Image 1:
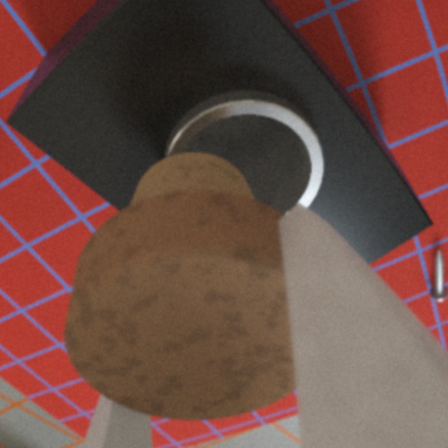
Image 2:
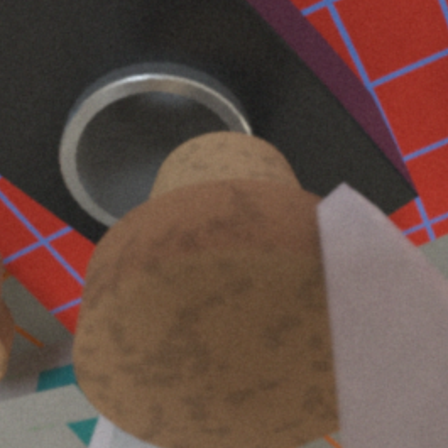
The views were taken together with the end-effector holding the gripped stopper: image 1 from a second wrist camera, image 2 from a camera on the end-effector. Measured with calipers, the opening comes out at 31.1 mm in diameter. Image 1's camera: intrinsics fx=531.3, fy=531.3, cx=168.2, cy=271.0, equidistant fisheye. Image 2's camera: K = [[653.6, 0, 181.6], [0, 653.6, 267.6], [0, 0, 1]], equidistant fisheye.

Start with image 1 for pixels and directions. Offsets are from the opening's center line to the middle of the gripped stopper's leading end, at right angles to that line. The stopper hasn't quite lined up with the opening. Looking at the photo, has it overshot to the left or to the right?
It has overshot to the left.
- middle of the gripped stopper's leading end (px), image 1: (192, 202)
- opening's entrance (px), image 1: (245, 174)
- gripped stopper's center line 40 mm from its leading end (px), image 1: (199, 350)
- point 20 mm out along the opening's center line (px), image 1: (256, 229)
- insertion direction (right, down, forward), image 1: [0.01, -0.68, 0.73]
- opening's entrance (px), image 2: (157, 164)
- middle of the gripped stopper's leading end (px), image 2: (225, 192)
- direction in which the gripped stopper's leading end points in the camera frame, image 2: [0.01, -0.68, 0.74]
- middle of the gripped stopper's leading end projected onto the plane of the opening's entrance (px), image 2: (222, 161)
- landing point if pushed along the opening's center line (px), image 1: (191, 177)
